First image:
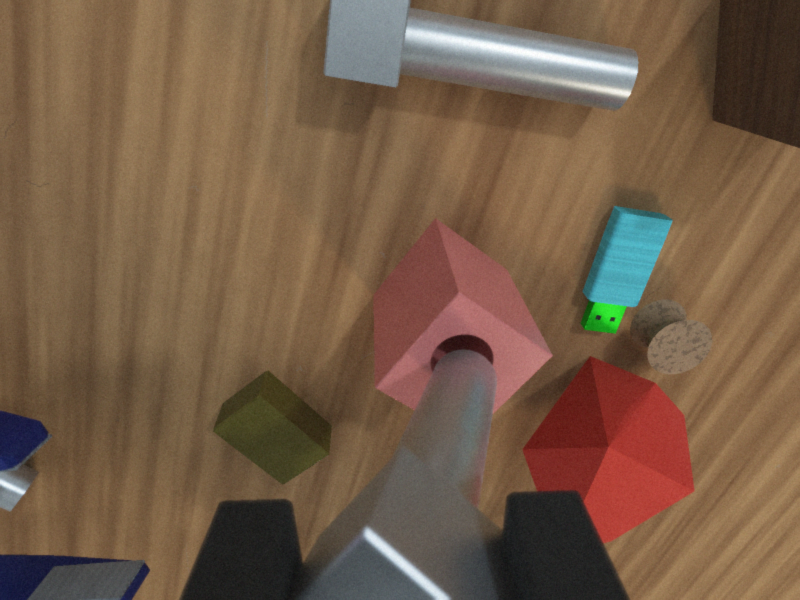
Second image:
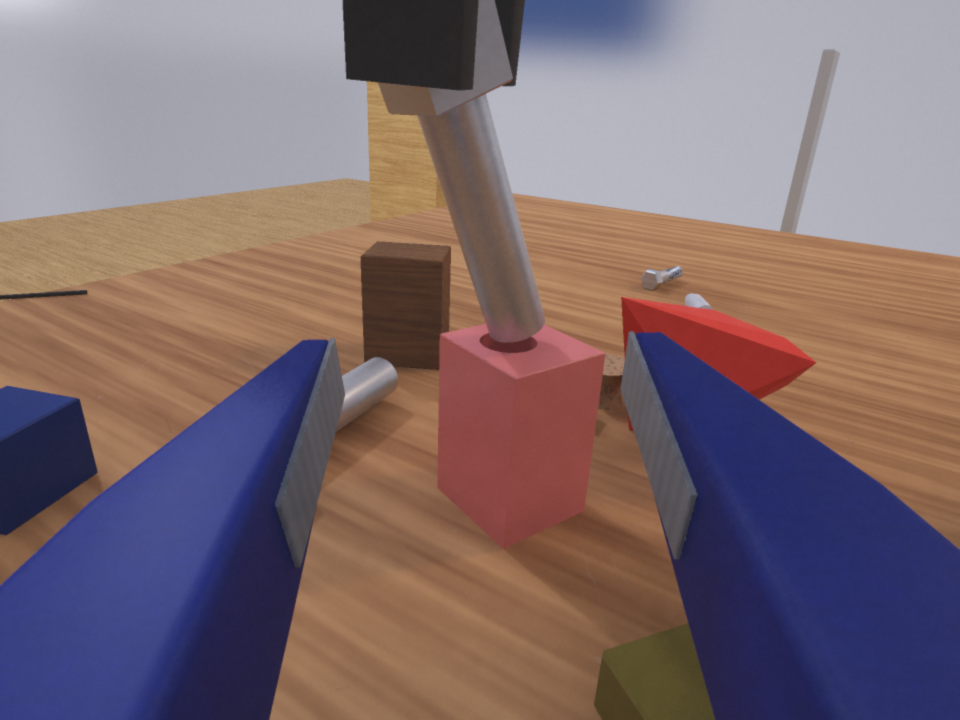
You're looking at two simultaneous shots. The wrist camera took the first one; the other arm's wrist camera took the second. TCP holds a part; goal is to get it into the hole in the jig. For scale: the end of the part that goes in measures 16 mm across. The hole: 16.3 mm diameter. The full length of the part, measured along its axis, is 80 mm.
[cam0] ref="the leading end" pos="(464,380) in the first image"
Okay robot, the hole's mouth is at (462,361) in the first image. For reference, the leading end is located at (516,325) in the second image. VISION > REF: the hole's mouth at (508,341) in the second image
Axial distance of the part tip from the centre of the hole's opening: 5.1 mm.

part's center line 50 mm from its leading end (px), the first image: (429,493)
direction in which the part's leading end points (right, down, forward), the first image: [0.23, -0.23, 0.95]
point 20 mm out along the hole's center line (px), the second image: (513,272)
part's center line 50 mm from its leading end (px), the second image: (464,148)
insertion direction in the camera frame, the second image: [-0.04, 0.91, 0.40]
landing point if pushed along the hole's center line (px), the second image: (515,342)
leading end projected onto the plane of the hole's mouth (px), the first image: (461,368)
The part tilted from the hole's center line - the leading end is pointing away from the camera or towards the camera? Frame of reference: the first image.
away
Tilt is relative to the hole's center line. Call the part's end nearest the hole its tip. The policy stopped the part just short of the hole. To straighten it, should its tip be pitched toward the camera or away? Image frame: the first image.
Its tip should be pitched toward the camera.
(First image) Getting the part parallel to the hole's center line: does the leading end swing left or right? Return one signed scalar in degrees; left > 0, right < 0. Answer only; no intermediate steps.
11
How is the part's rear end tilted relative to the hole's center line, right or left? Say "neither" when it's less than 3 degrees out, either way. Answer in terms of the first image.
left
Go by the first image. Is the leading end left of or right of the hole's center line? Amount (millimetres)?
left, 1 mm
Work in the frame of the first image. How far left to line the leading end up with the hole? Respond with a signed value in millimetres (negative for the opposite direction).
-1
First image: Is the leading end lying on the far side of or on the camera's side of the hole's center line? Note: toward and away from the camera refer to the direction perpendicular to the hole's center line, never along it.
far side
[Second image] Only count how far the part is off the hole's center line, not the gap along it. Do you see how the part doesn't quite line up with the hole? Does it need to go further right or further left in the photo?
It needs to go further left.
